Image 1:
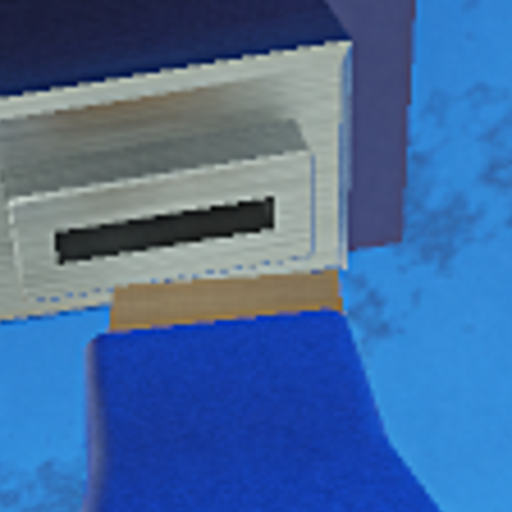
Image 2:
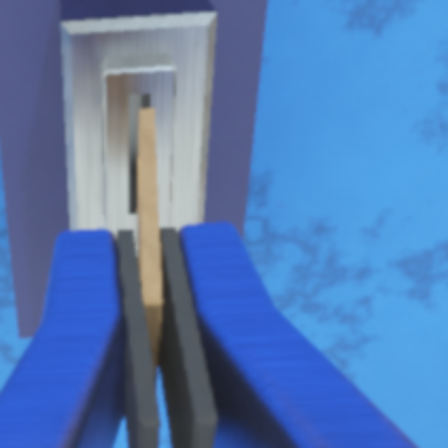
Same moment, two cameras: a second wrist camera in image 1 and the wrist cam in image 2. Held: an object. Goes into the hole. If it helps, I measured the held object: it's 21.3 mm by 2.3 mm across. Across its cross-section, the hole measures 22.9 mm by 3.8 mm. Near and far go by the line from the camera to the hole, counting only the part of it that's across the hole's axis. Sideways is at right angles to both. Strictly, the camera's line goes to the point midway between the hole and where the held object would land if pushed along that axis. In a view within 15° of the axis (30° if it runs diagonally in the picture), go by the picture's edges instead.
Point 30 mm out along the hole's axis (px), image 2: (156, 239)
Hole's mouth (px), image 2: (138, 157)
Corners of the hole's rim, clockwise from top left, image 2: (128, 95), (151, 93), (148, 213), (128, 214)
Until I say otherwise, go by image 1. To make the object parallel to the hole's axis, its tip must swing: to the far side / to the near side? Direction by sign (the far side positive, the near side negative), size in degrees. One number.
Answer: -7
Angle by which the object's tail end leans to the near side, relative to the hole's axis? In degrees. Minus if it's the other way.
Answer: +7
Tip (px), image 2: (145, 166)
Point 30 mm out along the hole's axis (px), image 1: (218, 399)
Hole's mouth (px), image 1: (164, 231)
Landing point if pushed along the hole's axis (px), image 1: (201, 224)
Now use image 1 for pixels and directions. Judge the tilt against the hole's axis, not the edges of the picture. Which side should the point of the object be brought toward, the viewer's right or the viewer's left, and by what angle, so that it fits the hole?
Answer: The viewer's left, 9°
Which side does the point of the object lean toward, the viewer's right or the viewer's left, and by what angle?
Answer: The viewer's right, 9°
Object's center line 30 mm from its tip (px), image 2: (148, 293)
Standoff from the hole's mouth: 13 mm
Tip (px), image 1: (225, 287)
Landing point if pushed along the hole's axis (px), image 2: (138, 136)
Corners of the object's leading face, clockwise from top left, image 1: (114, 284), (337, 268), (337, 290), (116, 305)
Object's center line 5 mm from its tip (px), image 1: (225, 312)
